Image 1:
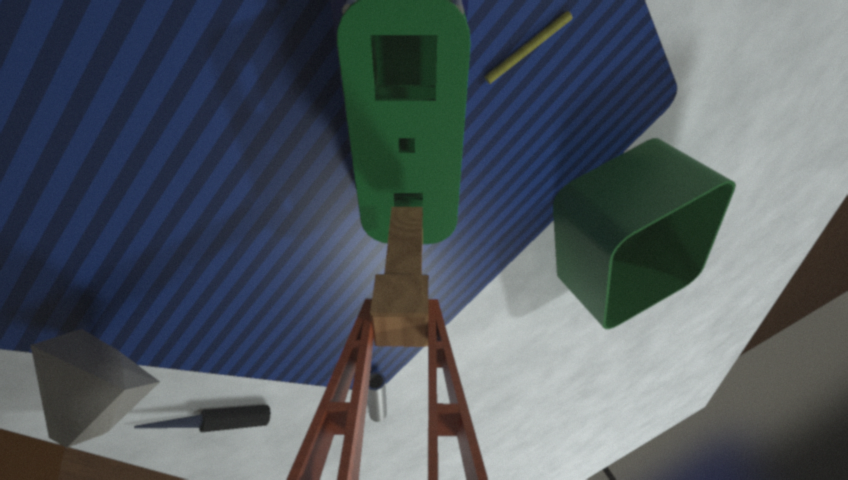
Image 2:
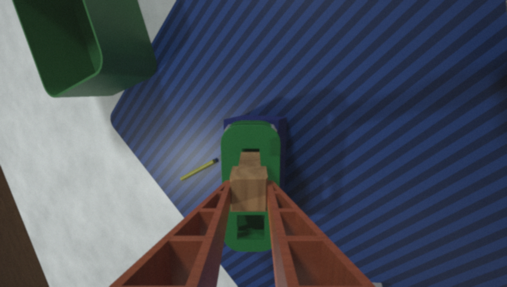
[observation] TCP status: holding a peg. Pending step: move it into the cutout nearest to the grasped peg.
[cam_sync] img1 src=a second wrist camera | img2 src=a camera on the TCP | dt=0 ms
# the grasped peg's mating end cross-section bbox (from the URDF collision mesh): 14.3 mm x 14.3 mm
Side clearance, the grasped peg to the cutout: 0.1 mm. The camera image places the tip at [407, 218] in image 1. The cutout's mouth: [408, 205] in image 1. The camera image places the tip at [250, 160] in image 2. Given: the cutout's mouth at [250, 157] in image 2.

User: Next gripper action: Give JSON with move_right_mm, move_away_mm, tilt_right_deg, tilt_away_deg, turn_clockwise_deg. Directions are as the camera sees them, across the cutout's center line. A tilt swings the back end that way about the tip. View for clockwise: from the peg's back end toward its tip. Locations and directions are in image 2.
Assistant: {"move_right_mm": 0.1, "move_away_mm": 0.0, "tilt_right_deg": 0, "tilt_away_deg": 0, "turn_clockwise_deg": 0}
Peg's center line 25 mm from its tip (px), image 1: [405, 256]
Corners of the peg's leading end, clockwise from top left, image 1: [391, 206], [422, 207], [422, 230], [393, 230]
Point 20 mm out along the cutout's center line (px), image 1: [406, 231]
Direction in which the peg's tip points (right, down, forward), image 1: [0.01, -0.67, 0.74]
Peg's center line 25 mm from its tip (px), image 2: [249, 171]
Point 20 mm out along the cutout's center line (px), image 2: [250, 164]
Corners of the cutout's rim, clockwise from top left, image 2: [241, 148], [259, 148], [259, 165], [241, 165]
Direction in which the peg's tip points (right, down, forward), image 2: [0.00, -0.22, 0.98]
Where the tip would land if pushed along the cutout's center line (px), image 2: [250, 157]
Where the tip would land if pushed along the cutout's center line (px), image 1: [408, 205]
